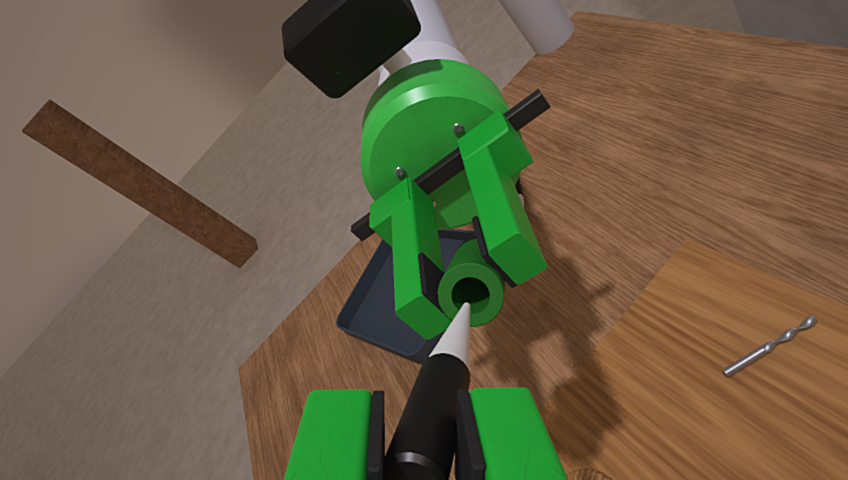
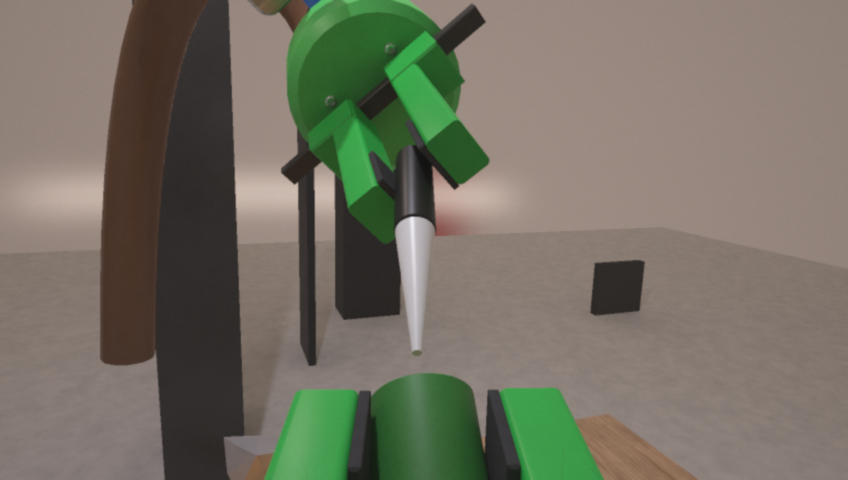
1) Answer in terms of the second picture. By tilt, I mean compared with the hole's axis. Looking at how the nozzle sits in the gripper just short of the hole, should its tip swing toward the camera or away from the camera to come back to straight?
Its tip should swing 4° away from the camera.

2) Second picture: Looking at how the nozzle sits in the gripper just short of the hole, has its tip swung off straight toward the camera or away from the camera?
Its tip has swung 4° toward the camera.

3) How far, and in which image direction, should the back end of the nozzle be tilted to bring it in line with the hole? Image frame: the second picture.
4° to the left
